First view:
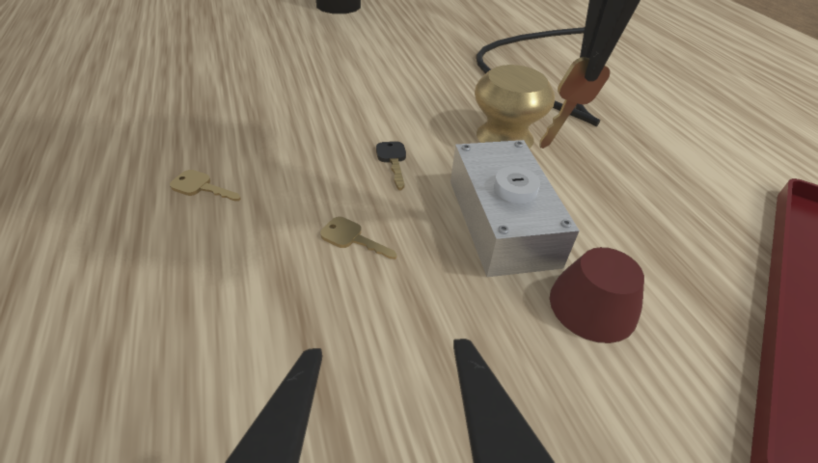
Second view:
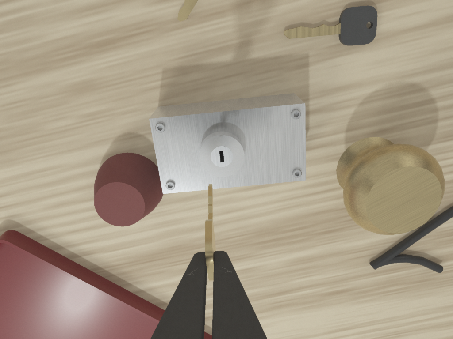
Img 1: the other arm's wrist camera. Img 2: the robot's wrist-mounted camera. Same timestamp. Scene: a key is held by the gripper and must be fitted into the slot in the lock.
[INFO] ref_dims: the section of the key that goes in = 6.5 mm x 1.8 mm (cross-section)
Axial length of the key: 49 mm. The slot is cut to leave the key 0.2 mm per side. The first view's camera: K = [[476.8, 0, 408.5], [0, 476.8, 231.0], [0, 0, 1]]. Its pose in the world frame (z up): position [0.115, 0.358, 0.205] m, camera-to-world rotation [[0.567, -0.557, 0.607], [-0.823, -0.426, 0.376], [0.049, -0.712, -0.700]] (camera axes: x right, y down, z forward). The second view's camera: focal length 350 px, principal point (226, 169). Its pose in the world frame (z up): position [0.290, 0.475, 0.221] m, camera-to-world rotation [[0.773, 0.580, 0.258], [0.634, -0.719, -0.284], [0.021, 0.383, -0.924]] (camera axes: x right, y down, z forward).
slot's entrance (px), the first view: (518, 179)
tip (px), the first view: (541, 147)
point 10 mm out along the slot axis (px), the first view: (521, 165)
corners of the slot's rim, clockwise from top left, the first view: (511, 178), (523, 178), (524, 180), (512, 181)
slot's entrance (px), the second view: (221, 156)
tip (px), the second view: (210, 185)
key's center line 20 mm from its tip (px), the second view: (210, 215)
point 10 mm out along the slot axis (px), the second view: (221, 163)
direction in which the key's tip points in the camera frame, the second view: [-0.04, -0.65, 0.76]
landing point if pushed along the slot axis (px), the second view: (211, 165)
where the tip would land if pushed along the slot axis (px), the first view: (529, 185)
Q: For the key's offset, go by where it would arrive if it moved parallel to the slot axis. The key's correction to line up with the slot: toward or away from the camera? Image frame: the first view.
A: Away
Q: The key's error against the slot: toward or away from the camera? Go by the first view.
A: Toward
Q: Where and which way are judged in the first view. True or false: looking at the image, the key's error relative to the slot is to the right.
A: True
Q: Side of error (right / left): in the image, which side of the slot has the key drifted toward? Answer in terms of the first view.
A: Right
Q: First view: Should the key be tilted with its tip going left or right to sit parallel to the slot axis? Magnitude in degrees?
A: 16° right
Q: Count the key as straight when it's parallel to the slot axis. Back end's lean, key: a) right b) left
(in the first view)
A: a
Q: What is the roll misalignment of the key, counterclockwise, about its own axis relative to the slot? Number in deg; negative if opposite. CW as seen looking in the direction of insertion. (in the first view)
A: -2
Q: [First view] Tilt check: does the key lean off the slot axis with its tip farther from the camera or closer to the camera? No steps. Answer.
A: closer
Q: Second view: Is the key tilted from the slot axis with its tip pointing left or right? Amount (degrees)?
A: 1° left
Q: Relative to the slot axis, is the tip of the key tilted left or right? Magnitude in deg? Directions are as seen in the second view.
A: 1° left
